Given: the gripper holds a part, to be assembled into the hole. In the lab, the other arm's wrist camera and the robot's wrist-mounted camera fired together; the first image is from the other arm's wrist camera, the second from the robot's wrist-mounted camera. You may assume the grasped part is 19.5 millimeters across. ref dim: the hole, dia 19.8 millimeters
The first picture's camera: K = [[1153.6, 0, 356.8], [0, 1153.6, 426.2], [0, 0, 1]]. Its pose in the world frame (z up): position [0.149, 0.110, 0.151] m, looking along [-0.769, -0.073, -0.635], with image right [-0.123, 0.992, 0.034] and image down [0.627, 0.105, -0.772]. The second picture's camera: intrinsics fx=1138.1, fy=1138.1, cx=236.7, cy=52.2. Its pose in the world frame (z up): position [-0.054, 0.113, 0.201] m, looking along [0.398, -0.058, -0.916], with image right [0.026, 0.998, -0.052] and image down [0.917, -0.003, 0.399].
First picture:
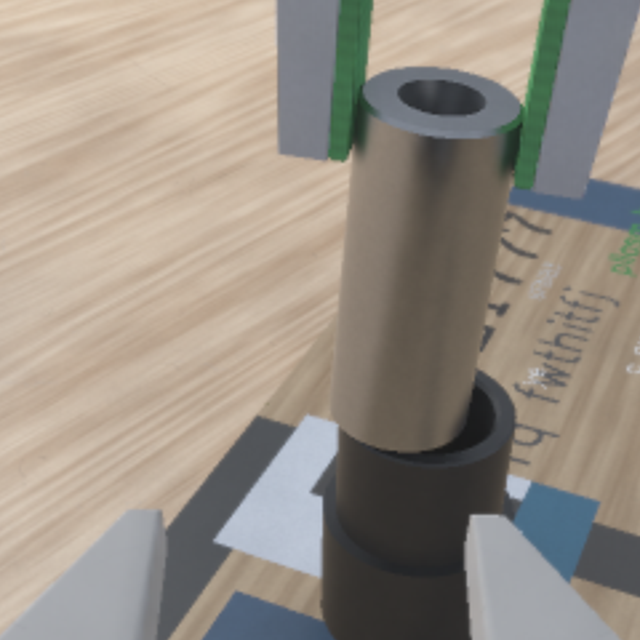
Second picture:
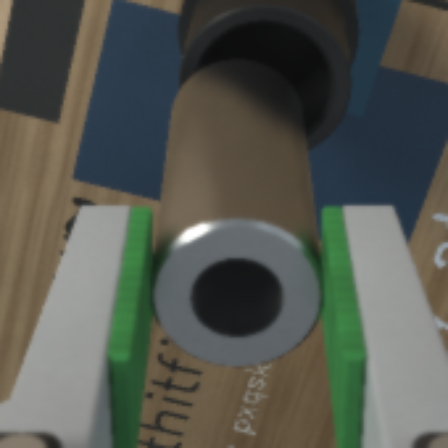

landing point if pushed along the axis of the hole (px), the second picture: [238, 112]
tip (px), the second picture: [237, 120]
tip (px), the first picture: [398, 407]
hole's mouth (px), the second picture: [264, 86]
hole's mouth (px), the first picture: [427, 406]
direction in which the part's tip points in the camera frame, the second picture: [0.00, -0.38, 0.93]
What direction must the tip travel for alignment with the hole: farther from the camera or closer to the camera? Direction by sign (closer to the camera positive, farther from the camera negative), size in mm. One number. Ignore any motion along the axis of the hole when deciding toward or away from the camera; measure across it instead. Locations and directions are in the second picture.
4.7
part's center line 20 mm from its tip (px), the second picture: [237, 186]
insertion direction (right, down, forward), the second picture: [0.05, -0.40, 0.92]
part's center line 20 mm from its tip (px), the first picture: [415, 285]
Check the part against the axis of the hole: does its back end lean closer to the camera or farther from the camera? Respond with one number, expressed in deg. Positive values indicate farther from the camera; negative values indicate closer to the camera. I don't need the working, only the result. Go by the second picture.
-2
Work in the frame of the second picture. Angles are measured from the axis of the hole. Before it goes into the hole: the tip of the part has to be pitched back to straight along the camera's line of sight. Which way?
Toward the lens
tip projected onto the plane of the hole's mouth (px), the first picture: [397, 422]
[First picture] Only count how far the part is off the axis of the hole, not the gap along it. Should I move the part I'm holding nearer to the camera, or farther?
I should move it farther.
